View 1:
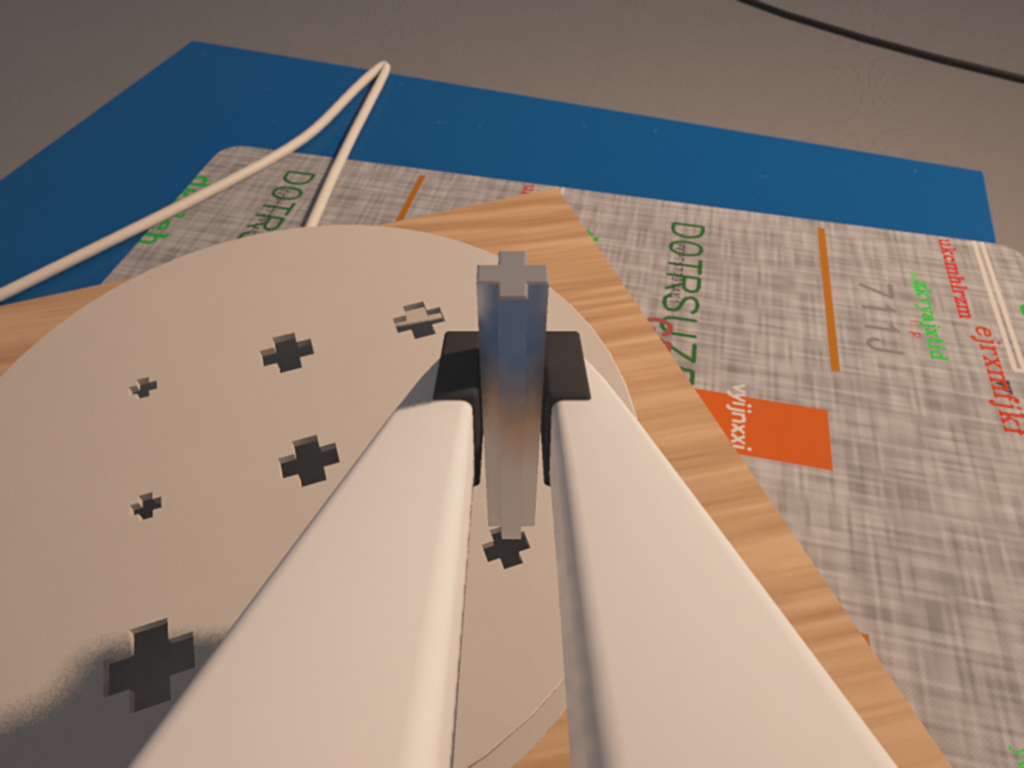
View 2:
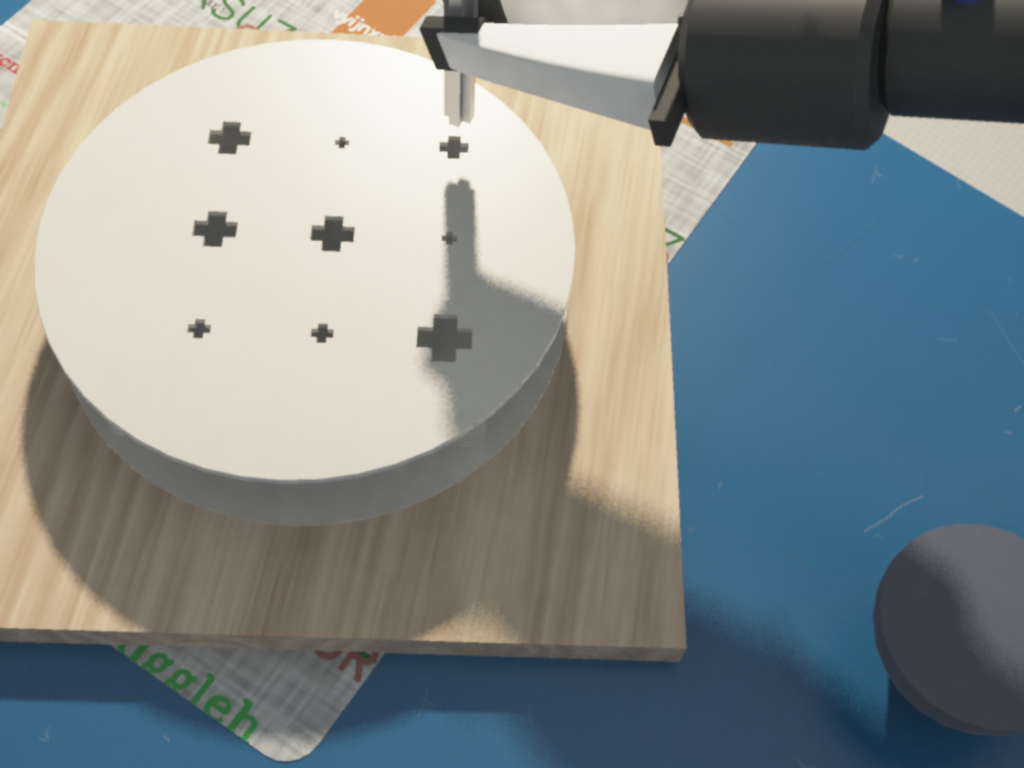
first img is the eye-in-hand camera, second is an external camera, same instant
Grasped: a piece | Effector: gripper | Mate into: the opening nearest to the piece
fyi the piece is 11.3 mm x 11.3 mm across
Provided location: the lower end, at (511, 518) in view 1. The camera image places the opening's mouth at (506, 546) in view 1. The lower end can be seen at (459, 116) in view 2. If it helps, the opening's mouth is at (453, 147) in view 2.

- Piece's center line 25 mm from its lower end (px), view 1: (511, 462)
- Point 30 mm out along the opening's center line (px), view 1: (505, 487)
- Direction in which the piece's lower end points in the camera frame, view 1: [0.00, 0.64, 0.77]
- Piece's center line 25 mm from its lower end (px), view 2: (459, 71)
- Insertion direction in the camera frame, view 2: [-0.05, 0.49, 0.87]
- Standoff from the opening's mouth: 0.0178 m
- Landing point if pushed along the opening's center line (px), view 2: (458, 145)
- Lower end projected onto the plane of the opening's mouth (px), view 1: (511, 551)
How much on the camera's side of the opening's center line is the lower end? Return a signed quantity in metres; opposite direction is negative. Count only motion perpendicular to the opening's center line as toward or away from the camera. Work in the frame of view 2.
-0.0007
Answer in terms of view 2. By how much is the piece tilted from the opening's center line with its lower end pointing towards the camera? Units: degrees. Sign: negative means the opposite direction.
0
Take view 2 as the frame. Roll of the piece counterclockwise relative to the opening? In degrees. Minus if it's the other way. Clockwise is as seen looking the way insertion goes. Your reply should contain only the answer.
-20
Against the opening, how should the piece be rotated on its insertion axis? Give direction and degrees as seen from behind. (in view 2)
Anticlockwise 20°
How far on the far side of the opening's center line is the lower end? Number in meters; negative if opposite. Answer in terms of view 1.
-0.0015
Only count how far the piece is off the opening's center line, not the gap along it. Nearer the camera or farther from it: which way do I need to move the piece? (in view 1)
Farther from it.
